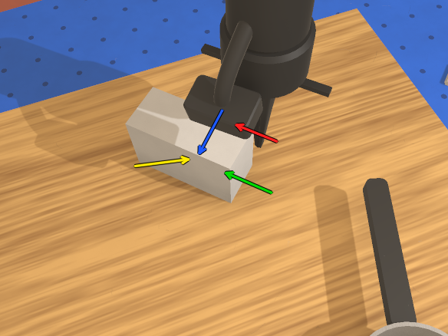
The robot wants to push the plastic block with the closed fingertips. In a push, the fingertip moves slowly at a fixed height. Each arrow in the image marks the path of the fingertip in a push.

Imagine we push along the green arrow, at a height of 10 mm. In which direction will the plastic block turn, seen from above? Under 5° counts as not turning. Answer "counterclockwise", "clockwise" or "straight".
straight

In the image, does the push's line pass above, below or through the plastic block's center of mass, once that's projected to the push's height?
Through it

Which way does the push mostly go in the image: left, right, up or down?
left

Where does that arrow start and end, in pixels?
From [271, 192] to [226, 172]
